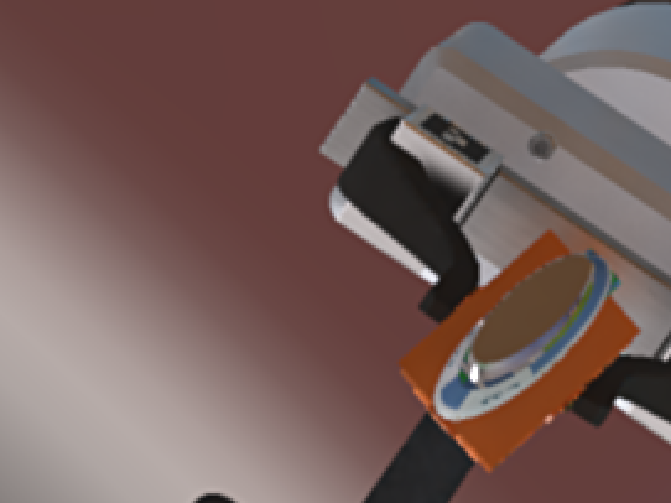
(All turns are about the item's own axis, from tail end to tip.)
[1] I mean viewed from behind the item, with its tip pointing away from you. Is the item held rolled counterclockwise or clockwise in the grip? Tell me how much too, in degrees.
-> counterclockwise, 14°
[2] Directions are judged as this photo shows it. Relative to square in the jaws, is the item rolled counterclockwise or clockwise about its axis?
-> clockwise
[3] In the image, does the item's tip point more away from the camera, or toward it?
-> toward
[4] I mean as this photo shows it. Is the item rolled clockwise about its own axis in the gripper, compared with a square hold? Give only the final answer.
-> yes
